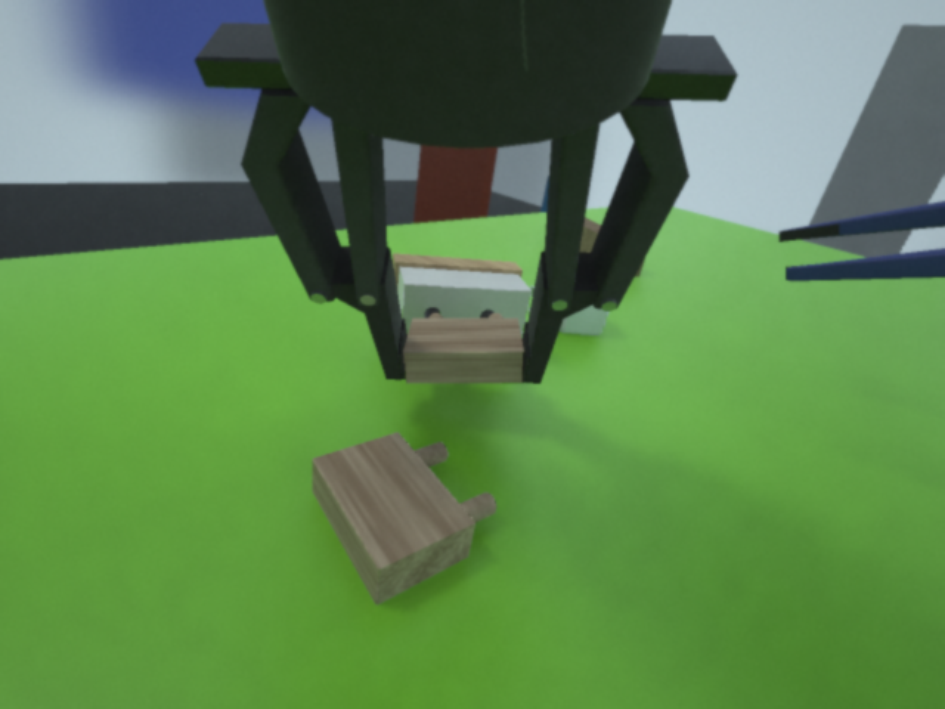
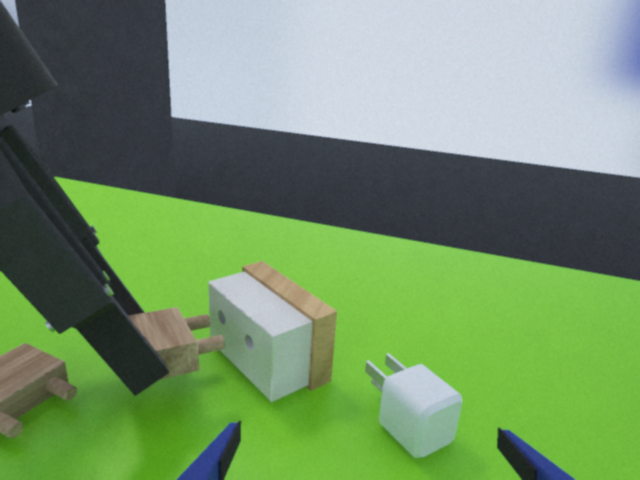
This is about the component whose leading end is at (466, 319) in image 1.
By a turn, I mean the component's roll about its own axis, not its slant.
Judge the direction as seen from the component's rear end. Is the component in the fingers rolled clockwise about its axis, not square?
no
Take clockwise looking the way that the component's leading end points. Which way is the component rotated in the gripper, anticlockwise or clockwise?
anticlockwise
